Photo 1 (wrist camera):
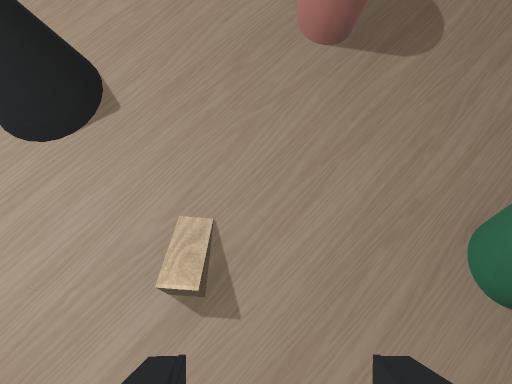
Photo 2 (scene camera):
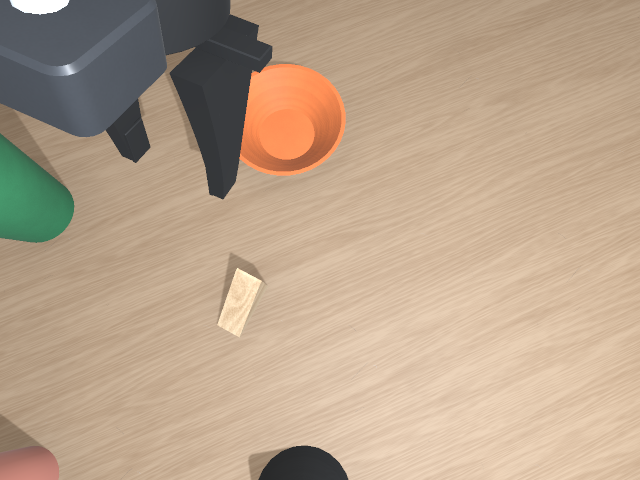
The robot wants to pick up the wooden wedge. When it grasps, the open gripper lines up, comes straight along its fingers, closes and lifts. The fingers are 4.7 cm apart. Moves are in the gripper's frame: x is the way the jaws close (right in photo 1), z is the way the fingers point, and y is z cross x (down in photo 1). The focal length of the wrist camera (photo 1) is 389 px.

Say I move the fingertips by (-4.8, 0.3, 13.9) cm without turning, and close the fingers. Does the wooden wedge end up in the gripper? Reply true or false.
true
